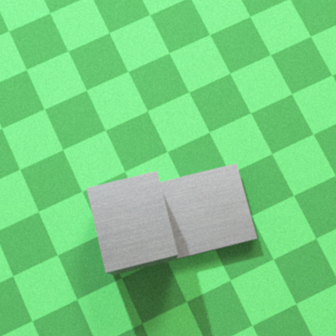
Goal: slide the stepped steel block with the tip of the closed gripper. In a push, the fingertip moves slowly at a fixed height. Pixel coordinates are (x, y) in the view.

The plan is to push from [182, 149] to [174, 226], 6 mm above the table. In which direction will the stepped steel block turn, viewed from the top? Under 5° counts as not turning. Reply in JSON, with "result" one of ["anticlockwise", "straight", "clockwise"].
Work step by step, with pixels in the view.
In the view, it goes mostly down.
The center of mass is at [149, 222].
The push's line passes right of the center of mass.
Pushing down, right of the center of mass, turns it clockwise.
Answer: {"result": "clockwise"}
